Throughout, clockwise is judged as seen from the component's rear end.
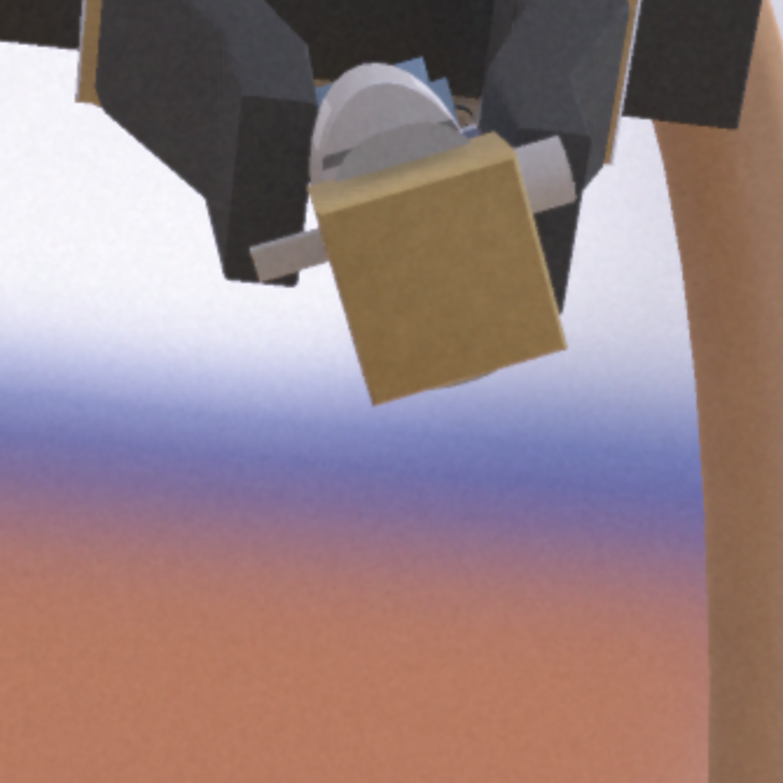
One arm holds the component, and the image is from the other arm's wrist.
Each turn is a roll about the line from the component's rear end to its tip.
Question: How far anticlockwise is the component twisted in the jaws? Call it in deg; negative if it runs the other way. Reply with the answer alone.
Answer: -22.8
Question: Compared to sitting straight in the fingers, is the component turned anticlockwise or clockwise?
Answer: Clockwise
